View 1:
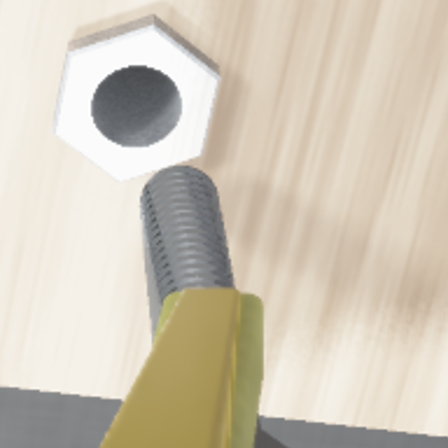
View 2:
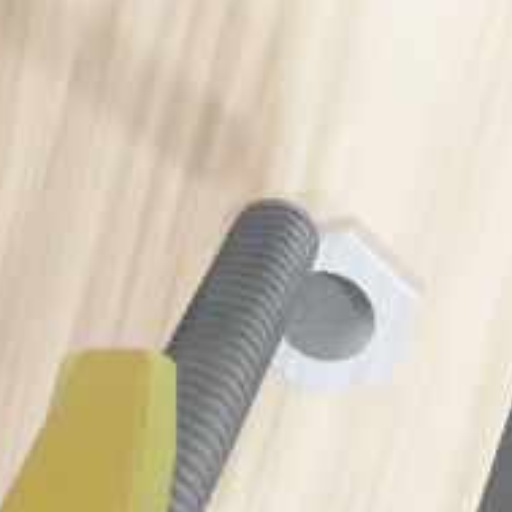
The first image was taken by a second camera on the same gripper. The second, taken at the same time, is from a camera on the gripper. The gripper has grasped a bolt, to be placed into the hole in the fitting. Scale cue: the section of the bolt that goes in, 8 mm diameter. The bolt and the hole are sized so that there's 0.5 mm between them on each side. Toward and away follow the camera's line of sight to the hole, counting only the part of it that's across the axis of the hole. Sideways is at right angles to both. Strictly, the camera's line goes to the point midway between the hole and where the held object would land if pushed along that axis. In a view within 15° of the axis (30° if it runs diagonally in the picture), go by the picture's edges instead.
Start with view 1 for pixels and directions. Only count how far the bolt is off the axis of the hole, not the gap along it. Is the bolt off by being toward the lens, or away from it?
Away from the lens, 9.1 mm.
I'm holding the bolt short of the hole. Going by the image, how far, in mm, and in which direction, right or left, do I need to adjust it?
3.5 mm, left
